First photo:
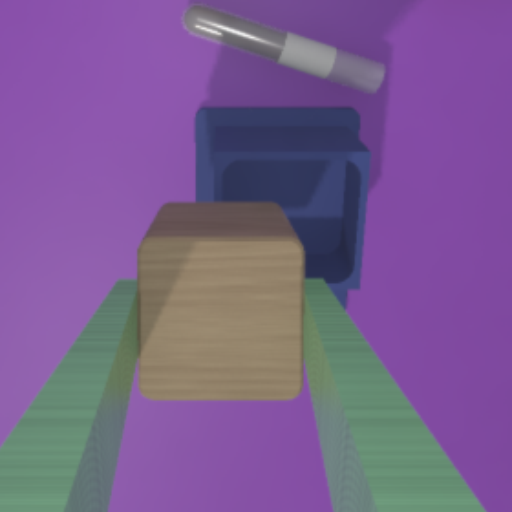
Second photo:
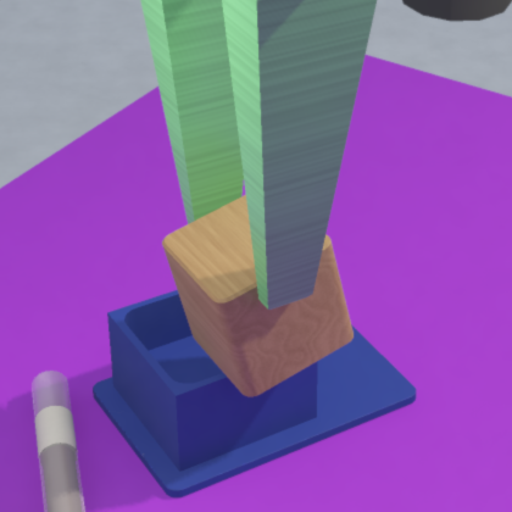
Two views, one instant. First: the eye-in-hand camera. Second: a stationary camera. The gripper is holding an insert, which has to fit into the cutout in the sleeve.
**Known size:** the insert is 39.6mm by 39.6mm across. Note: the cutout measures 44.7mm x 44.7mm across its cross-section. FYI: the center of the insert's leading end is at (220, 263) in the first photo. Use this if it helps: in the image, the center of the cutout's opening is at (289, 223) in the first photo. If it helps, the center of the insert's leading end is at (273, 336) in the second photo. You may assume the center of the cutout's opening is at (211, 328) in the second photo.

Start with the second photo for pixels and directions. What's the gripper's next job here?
Tilt the insert's tail end 11 deg right and 6 deg away from the camera, pivoting on its leading end. Shift the insert 19.3 mm left and 15.6 mm away from the camera. Then guide it straight in.
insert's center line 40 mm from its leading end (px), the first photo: (220, 318)
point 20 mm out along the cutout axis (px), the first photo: (299, 255)
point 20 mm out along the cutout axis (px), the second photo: (210, 277)
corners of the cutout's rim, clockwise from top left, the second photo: (117, 314), (240, 273), (306, 342), (179, 388)
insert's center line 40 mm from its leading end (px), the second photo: (246, 242)
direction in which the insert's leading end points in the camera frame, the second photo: [0.10, 0.77, 0.63]
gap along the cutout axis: 7.3 mm
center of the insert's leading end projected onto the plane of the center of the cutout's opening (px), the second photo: (273, 355)
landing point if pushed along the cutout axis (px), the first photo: (220, 251)
